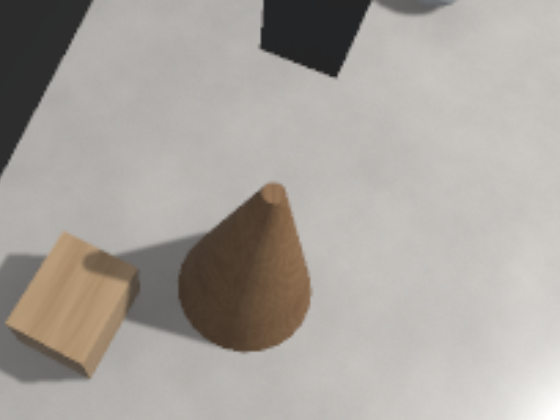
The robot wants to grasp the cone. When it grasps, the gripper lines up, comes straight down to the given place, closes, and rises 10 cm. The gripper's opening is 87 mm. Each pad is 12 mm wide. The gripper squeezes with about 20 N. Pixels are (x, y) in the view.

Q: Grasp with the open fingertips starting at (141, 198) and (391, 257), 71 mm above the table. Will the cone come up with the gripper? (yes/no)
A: yes
